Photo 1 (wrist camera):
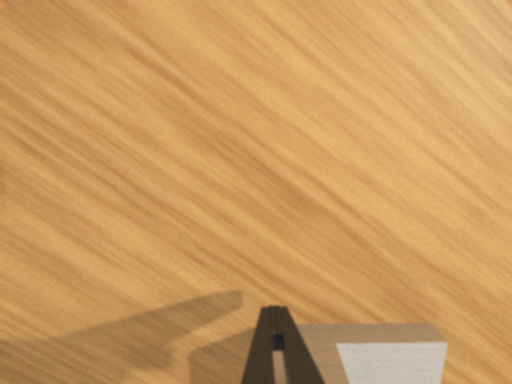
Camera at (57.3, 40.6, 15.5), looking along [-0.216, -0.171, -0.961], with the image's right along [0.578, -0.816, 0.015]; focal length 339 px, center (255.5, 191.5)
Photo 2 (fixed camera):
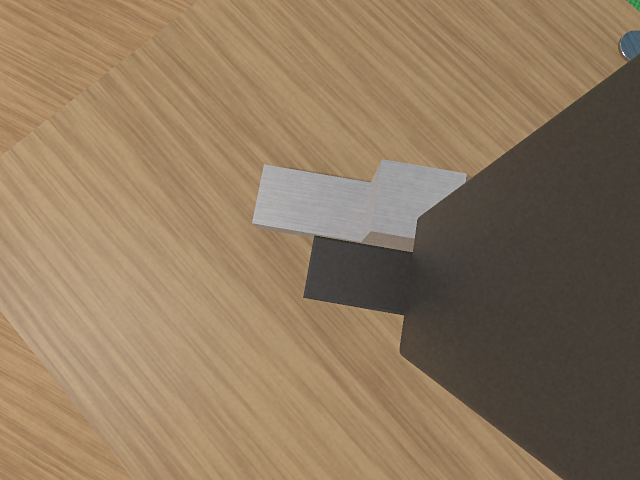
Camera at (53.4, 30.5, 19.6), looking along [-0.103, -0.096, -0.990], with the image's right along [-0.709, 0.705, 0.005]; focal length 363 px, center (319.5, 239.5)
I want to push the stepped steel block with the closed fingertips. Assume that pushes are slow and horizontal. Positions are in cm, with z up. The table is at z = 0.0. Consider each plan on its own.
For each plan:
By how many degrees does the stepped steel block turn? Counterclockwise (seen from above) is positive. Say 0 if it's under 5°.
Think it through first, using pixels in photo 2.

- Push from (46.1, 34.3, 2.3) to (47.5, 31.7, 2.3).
Center of mass: (373, 211)
Path: (478, 240) to (420, 222)
The line of the push goes through the center of mass.
That leaves almost no lever to turn it.
Answer: 0

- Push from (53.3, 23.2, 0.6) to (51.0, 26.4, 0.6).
Center of mass: (373, 211)
Path: (223, 192) to (295, 204)
Looking along the push, its line passes 0.1 cm right of the center of mass.
That leaves almost no lever to turn it.
Answer: 0

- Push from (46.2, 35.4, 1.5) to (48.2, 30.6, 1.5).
Center of mass: (373, 211)
Path: (489, 259) to (390, 220)
The line of the push goes through the center of mass.
That leaves almost no lever to turn it.
Answer: 0

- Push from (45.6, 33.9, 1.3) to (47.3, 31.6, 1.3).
Center of mass: (373, 211)
Path: (471, 230) to (416, 221)
The line of the push goes through the center of mass.
That leaves almost no lever to turn it.
Answer: 0

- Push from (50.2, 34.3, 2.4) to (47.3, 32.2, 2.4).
Center of mass: (373, 211)
Path: (422, 300) to (432, 227)
Looking along the push, its line passes 2.9 cm right of the center of mass.
Pushing on the right turns it counterclockwise.
Answer: 17
